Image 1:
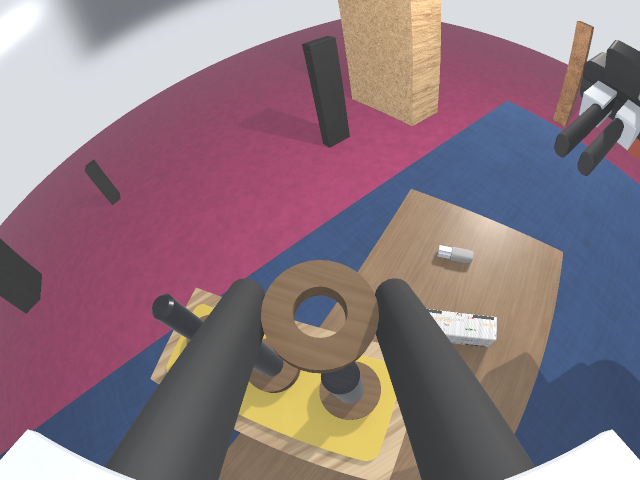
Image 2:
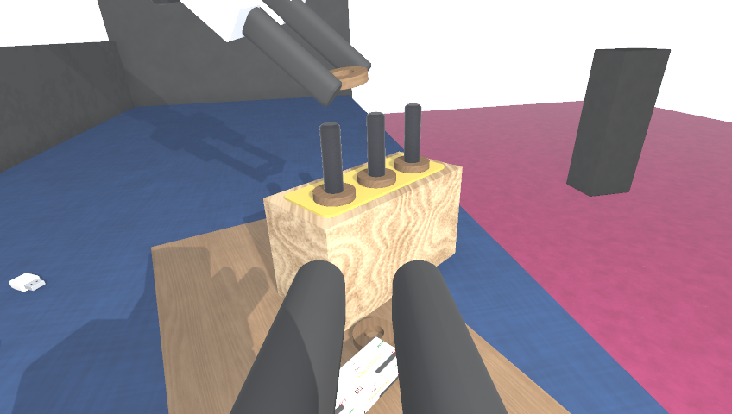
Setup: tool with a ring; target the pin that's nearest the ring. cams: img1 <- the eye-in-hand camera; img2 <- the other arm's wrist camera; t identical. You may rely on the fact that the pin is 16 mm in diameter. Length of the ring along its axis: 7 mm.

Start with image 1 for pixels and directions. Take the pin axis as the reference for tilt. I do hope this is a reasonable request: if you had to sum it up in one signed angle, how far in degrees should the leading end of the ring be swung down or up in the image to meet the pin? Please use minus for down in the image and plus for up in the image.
-2°

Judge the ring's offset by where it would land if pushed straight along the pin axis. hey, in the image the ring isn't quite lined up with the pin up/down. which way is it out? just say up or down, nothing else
up

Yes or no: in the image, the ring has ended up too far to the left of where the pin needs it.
Yes

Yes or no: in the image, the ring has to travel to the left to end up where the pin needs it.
No

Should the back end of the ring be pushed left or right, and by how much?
Left, 10°
